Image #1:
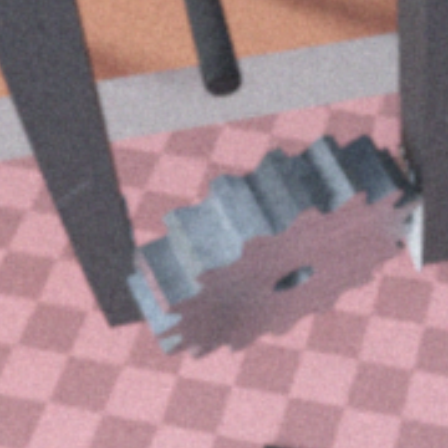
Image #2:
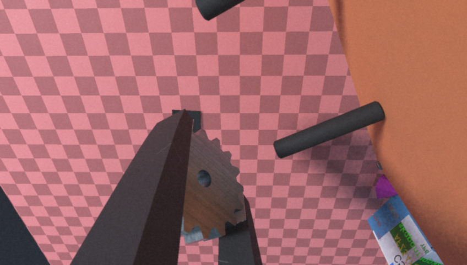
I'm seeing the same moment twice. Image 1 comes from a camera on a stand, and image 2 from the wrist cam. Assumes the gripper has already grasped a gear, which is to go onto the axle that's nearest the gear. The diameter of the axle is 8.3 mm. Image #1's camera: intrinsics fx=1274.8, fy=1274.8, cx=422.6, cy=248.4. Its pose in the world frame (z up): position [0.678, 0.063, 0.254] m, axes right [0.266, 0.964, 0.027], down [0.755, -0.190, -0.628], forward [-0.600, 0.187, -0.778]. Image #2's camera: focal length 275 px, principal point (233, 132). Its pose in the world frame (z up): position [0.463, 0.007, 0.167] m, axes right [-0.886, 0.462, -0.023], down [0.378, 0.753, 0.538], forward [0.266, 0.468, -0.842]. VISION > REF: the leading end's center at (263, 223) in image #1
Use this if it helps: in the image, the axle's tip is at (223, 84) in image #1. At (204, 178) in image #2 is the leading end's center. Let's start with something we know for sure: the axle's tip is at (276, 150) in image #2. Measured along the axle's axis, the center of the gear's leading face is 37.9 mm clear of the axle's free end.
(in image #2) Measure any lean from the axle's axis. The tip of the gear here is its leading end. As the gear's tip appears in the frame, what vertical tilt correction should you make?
Tip tilted down
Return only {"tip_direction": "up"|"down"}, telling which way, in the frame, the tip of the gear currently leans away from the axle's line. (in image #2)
{"tip_direction": "up"}
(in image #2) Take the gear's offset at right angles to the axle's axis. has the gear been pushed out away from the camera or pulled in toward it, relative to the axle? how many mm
pushed out away from the camera, 1.6 mm
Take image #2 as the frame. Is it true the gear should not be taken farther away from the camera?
Yes
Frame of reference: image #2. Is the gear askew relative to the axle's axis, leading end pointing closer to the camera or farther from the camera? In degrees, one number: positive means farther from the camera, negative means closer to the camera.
-21
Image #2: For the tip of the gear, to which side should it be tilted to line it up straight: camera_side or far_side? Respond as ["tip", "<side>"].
["tip", "far_side"]
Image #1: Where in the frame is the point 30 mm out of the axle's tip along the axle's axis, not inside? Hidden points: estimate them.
(250, 189)
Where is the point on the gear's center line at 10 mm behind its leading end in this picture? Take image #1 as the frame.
(287, 266)
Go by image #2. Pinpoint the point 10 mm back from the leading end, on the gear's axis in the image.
(191, 184)
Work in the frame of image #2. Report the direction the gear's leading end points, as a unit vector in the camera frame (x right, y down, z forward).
[0.70, -0.41, -0.58]
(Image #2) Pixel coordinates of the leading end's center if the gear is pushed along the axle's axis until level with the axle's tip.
(276, 150)
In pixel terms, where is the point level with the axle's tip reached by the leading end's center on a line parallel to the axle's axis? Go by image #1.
(228, 88)
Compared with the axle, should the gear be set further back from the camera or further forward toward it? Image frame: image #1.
Further forward
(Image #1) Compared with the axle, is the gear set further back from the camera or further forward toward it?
Further back
